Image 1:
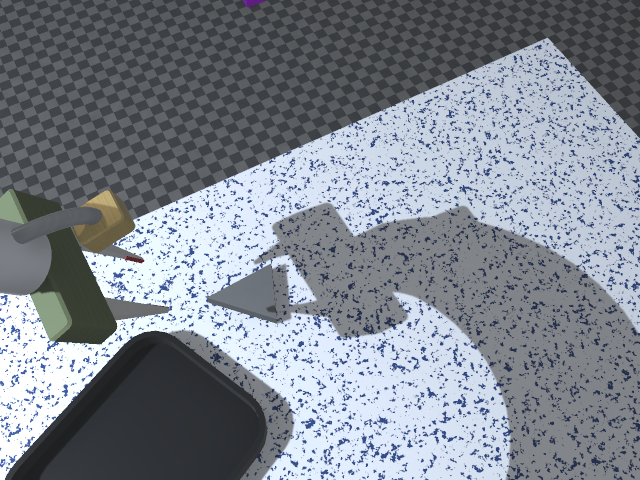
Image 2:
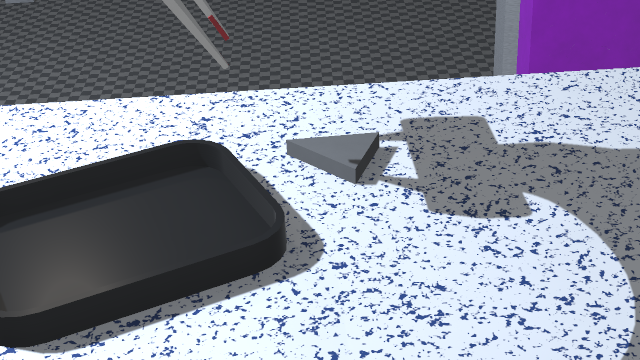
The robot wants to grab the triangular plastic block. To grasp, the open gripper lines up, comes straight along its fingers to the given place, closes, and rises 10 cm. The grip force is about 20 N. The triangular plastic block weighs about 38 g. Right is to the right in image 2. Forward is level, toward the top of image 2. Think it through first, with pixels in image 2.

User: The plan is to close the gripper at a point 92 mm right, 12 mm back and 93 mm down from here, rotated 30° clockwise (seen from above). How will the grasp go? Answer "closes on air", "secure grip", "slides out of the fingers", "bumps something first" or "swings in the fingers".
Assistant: Open fingertips: (324, 165) and (352, 135)
Their height above the table: 11 mm
Way in: clear.
The fingers overlap it by 7 mm from their tips.
Width at the pads: 46 mm
Once gripped, the pads press on it about 25° from head-on.
Weight: about 38 g
Center of mass: (340, 154)
The pads can hold that.
Answer: secure grip
